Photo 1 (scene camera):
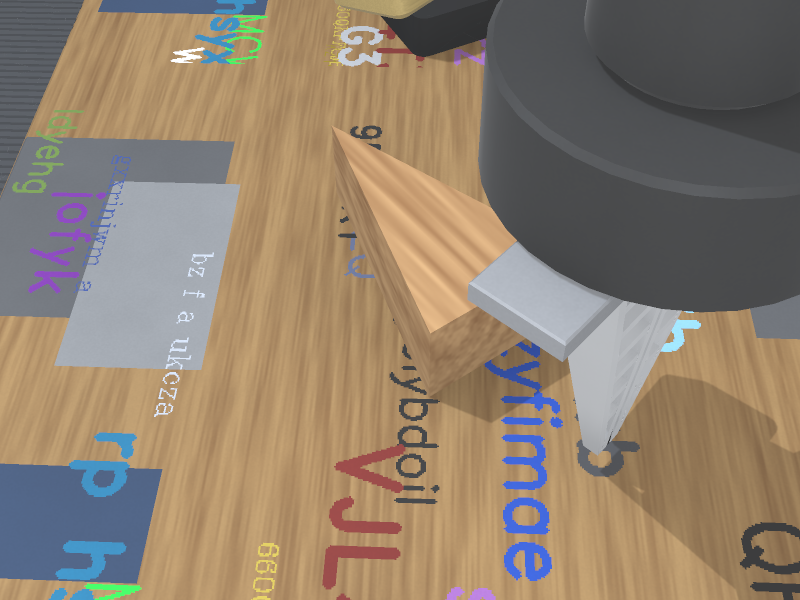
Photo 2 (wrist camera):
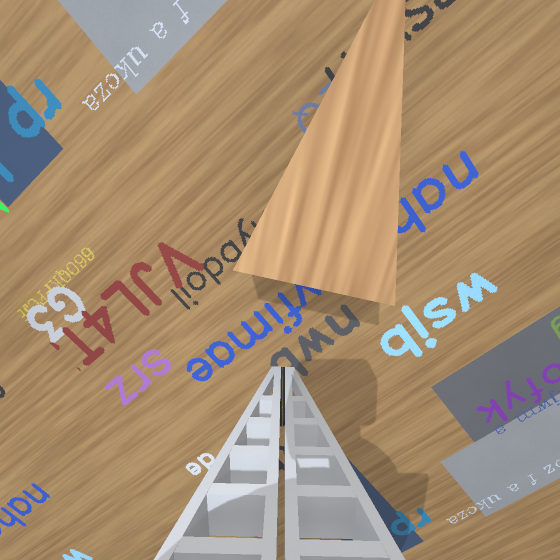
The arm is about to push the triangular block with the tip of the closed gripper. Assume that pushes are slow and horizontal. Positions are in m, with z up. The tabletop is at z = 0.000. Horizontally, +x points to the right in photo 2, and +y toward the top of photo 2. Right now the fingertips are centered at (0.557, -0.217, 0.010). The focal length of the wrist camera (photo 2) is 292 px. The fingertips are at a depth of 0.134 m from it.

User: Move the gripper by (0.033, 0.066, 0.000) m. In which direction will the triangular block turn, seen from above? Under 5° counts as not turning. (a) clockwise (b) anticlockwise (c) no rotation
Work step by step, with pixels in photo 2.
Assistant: The push goes from (282, 371) to (364, 224).
In photo 2, it goes mostly up.
The center of mass is at (332, 193).
The push's line passes right of the center of mass.
Pushing up, right of the center of mass, turns it counterclockwise.
Answer: b

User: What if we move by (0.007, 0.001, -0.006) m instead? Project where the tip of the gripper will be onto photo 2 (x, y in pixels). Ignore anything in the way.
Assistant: (296, 363)

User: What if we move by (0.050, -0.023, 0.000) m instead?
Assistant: (387, 416)

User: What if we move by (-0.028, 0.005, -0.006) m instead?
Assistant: (224, 355)

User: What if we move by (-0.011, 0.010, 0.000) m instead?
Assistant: (259, 351)
